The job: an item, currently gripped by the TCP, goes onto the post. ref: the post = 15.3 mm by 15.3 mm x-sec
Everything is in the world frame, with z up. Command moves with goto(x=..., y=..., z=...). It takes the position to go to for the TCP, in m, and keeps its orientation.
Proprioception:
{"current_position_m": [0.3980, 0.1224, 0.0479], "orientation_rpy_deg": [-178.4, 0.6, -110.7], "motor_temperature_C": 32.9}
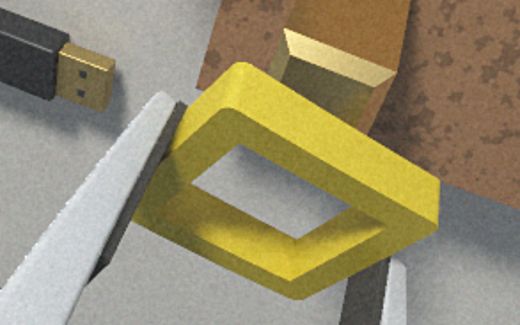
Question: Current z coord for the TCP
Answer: 0.0479 m
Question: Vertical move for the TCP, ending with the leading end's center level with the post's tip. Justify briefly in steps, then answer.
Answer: Now at [0.3980, 0.1224, 0.0479]
Move by [0.0000, 0.0000, -0.0111]
x: 0.3980 + 0.0000 = 0.3980
y: 0.1224 + 0.0000 = 0.1224
z: 0.0479 - 0.0111 = 0.0368
=> goto(x=0.3980, y=0.1224, z=0.0368)
